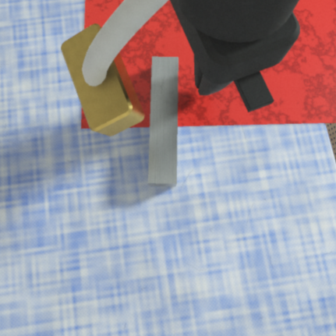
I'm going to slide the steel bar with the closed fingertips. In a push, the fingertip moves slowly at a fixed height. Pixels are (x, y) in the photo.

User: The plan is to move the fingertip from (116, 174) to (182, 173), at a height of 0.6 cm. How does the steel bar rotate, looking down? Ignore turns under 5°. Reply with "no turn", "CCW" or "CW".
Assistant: CCW

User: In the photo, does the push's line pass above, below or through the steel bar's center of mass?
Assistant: Below it

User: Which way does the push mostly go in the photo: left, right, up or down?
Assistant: right
